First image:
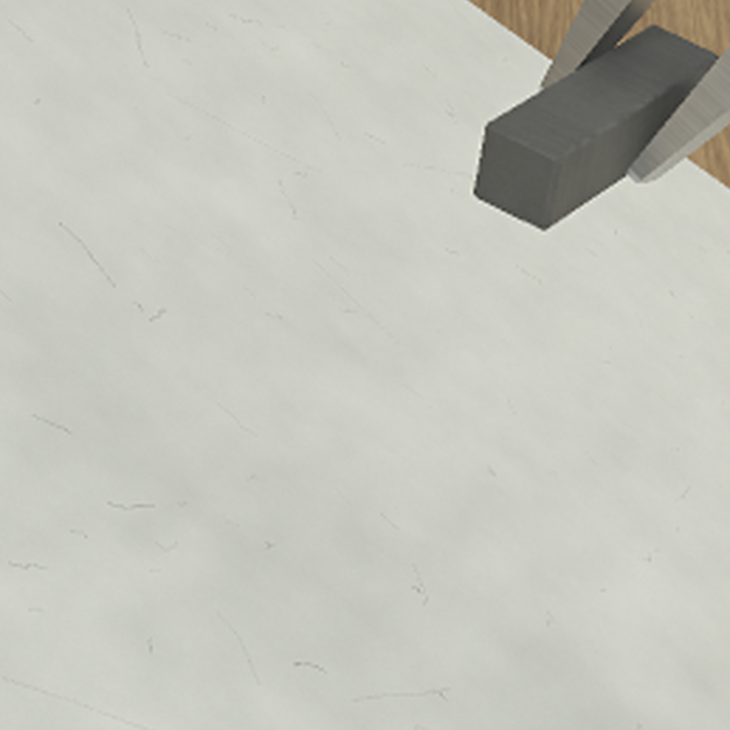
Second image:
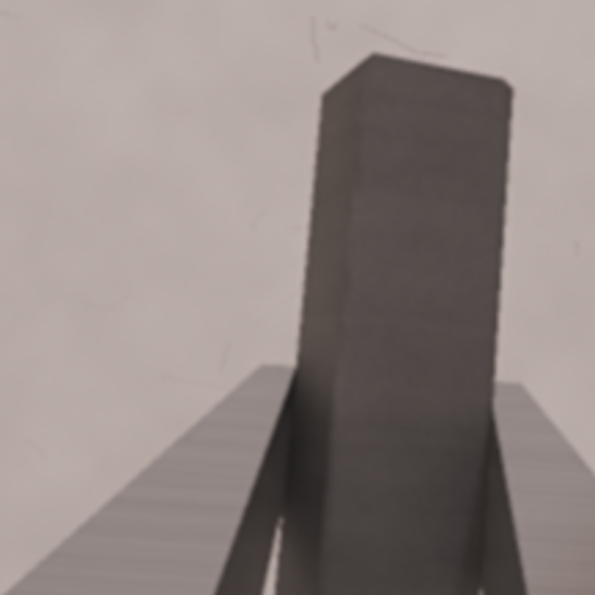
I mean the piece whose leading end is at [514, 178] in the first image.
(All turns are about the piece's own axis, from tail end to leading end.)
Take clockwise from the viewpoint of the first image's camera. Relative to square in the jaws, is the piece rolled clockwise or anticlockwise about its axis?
Anticlockwise

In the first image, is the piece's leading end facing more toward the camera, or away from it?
Toward
